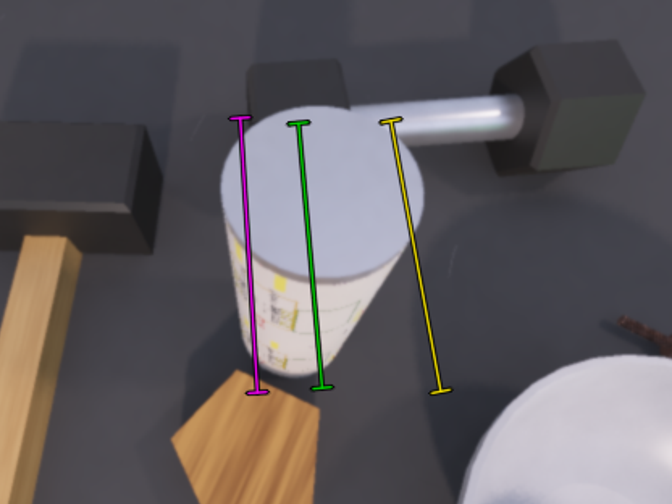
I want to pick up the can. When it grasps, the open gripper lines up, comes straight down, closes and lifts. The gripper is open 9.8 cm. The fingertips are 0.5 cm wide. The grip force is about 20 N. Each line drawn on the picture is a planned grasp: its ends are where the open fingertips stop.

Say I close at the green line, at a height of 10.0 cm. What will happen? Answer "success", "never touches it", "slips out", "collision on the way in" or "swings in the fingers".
success
